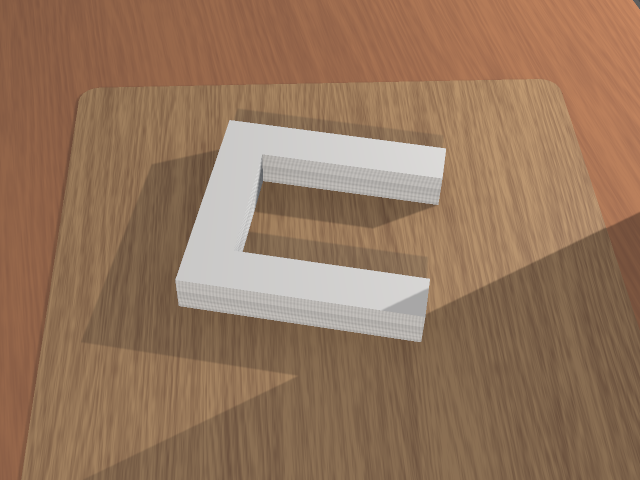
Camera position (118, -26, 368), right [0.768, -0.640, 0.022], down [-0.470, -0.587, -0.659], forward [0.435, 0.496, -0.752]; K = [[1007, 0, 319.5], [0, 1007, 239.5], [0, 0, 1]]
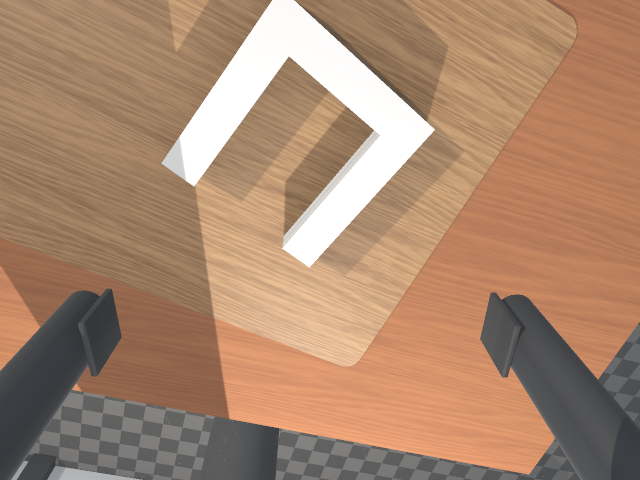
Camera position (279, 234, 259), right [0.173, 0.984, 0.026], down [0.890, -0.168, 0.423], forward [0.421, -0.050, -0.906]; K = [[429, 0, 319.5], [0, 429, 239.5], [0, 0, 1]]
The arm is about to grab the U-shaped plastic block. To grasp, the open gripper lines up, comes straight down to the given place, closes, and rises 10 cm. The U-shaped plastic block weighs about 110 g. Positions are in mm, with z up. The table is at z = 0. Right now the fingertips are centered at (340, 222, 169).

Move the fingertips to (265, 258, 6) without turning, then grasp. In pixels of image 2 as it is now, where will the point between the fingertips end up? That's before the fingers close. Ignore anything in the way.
(347, 1)

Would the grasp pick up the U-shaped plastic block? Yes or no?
No

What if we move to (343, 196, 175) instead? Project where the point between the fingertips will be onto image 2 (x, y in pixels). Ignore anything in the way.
(204, 356)

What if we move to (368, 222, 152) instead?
(320, 353)

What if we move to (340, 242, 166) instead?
(379, 294)

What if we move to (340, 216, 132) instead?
(285, 251)

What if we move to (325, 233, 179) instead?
(341, 276)

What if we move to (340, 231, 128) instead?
(331, 239)
